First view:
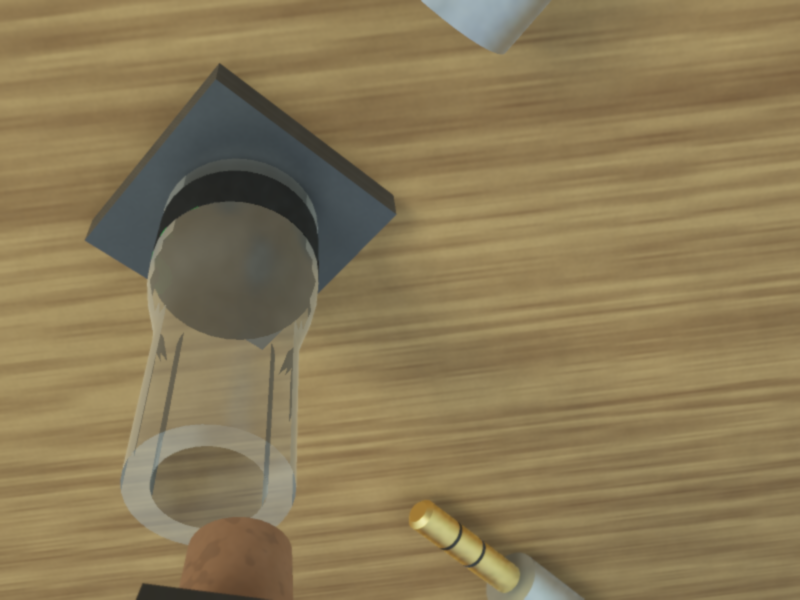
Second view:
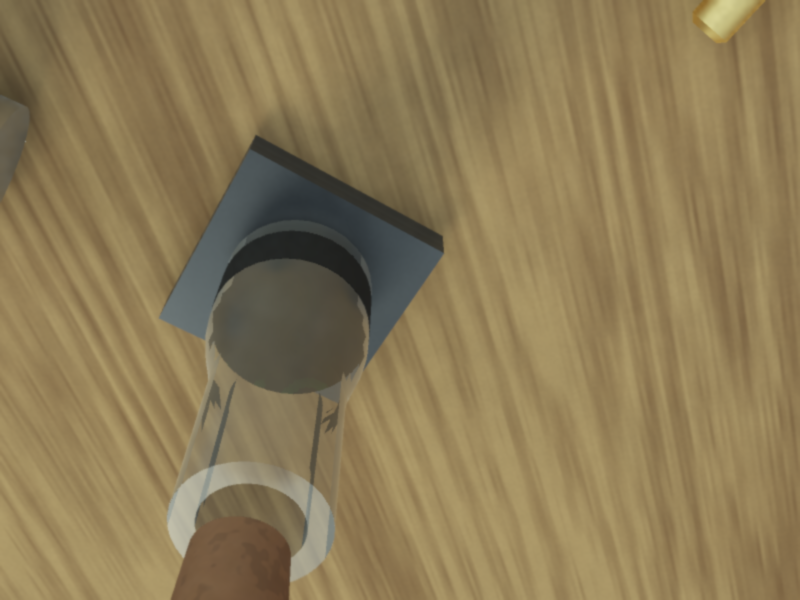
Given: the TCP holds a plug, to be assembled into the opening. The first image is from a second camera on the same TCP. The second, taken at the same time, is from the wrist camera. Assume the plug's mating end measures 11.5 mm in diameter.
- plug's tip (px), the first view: (240, 552)
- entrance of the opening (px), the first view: (209, 488)
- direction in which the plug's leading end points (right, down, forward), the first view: [-0.06, -0.58, 0.81]
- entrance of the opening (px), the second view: (251, 527)
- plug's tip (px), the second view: (239, 554)
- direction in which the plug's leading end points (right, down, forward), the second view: [-0.01, -0.50, 0.86]
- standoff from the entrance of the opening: 8.0 mm
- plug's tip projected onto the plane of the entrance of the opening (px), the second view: (250, 500)
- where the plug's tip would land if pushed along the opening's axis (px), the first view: (244, 493)
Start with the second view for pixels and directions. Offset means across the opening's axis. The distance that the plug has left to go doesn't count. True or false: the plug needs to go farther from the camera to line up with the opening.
True
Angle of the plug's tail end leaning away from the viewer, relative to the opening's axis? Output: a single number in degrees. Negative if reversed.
0
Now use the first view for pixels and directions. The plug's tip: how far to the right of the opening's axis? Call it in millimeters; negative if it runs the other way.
+3.8
